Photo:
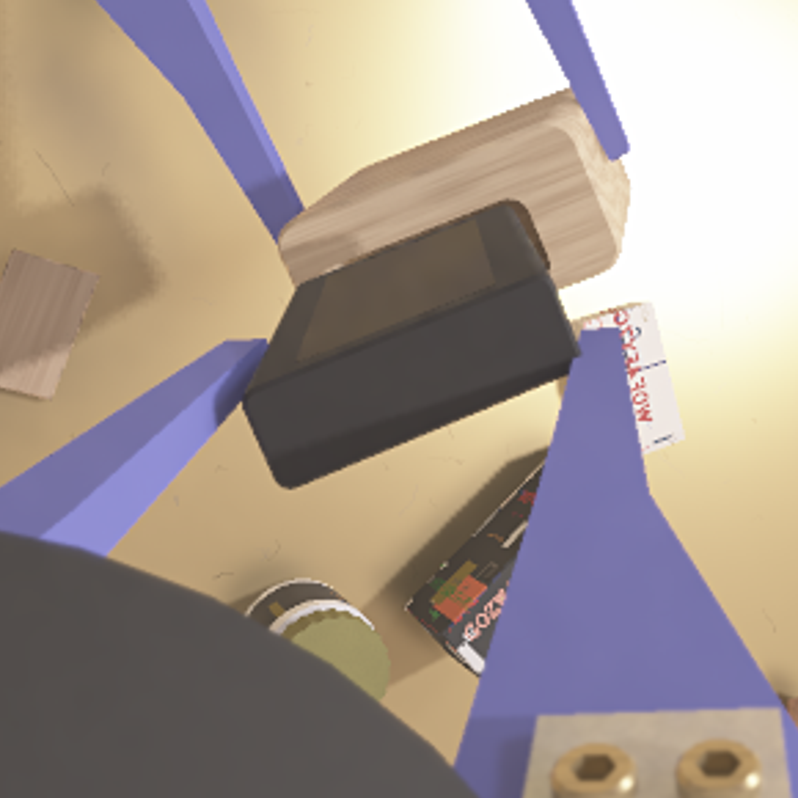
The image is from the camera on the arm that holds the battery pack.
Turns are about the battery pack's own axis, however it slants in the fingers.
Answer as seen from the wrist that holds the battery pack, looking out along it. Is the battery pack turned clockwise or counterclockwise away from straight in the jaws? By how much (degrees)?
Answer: 18° counterclockwise
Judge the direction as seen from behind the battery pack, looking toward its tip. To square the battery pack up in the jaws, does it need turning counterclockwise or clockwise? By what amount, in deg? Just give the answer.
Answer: 18° clockwise
